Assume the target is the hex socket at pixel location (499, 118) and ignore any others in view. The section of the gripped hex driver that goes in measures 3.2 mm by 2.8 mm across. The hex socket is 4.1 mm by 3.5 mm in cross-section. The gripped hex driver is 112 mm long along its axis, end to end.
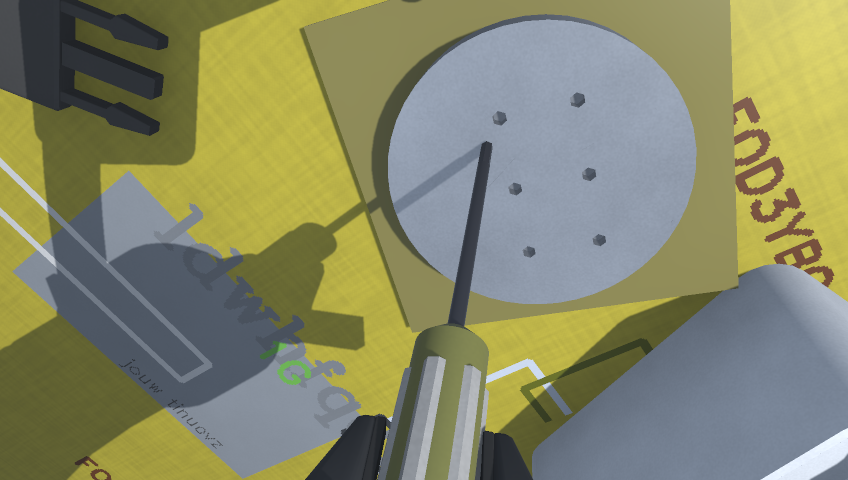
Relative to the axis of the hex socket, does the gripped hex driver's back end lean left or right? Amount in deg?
1° left

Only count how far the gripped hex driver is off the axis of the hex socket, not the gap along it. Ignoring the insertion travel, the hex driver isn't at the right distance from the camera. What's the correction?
Bring it closer to the camera.

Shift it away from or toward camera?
Toward

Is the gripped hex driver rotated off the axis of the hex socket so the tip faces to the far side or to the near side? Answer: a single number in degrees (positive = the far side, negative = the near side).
-14

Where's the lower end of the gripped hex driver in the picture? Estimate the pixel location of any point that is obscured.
(487, 145)

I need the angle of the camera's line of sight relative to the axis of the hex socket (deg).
16

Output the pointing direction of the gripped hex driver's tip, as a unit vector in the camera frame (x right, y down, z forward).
[0.18, -0.66, 0.73]

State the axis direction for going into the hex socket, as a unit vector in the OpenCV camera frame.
[0.15, -0.47, 0.87]

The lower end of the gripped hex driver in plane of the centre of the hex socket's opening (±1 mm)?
Yes

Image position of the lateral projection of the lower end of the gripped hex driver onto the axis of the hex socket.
(499, 118)

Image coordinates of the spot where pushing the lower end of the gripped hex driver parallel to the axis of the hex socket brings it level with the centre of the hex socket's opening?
(487, 145)
